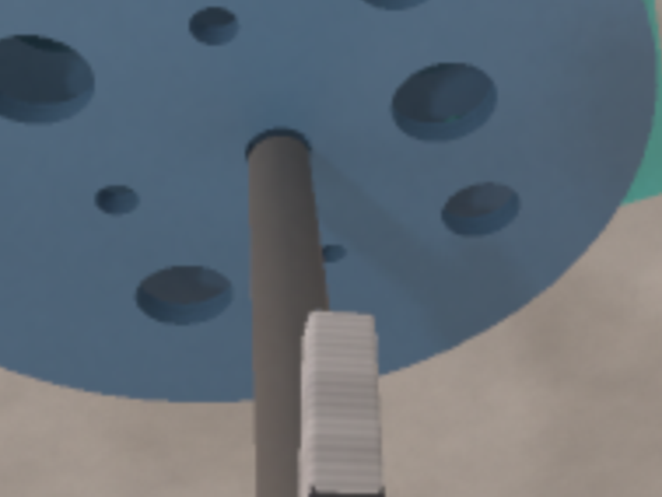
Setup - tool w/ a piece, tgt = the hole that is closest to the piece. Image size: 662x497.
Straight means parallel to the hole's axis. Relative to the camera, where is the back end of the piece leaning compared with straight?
Toward the camera

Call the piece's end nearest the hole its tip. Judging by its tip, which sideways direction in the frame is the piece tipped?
Left

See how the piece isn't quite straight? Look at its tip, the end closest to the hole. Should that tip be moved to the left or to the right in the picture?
Right

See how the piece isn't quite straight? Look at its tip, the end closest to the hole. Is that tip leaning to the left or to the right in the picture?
Left
